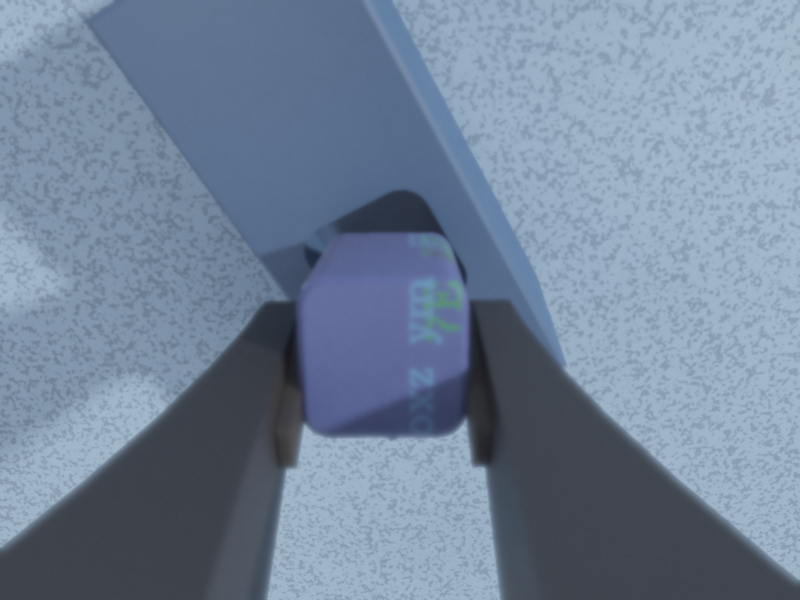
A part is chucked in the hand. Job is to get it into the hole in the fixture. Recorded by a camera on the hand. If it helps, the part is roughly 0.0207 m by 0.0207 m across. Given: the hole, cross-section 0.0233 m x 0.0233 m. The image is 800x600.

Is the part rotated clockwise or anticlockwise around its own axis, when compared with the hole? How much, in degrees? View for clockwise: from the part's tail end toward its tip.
28 degrees clockwise
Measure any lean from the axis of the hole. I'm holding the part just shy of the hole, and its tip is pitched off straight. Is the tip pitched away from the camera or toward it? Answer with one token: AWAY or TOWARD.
AWAY
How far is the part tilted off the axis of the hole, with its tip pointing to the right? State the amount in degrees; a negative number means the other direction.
1
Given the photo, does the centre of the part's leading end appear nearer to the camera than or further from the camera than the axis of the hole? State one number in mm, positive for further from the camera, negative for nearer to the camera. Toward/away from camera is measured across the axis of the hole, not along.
1.9
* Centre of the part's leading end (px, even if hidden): (389, 293)
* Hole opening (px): (386, 265)
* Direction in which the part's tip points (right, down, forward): [0.01, -0.24, 0.97]
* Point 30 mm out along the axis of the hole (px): (384, 366)
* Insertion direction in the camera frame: [-0.01, -0.50, 0.87]
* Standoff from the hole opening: 6.4 mm
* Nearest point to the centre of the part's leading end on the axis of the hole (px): (386, 283)
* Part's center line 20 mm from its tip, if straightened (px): (388, 362)
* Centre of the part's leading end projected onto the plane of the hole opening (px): (389, 275)
